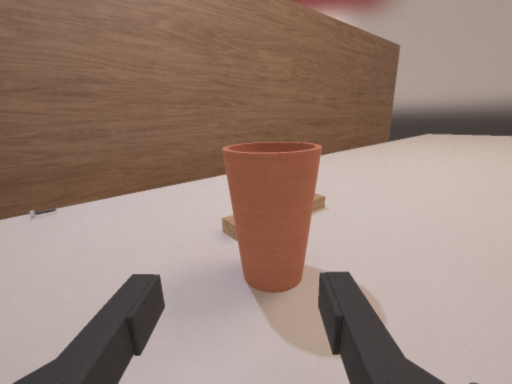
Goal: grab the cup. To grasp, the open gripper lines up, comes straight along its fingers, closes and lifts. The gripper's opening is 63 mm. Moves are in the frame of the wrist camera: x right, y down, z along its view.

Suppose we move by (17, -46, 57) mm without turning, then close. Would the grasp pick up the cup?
Yes
